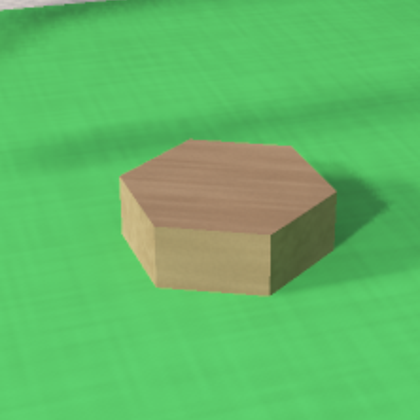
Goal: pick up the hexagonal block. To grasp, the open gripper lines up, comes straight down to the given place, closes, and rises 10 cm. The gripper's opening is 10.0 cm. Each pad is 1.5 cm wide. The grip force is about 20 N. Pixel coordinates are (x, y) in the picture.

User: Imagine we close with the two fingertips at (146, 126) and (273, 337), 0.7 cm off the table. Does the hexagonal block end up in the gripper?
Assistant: Yes.
